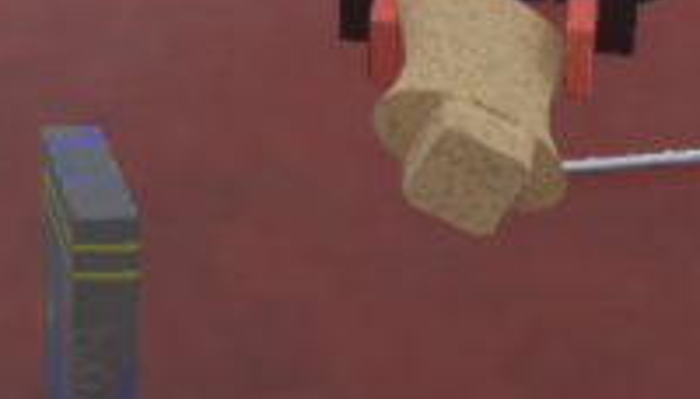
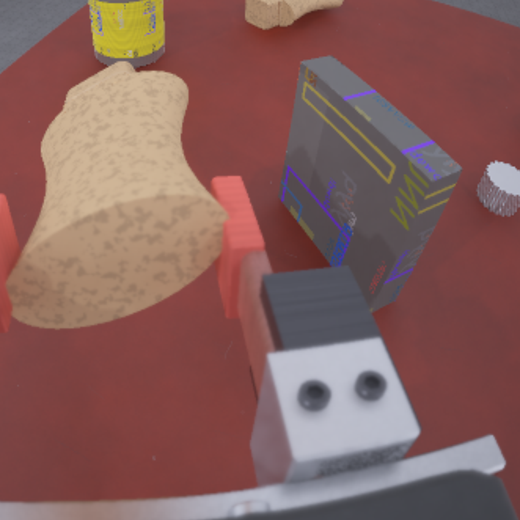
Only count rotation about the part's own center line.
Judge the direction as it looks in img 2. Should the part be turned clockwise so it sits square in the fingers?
yes
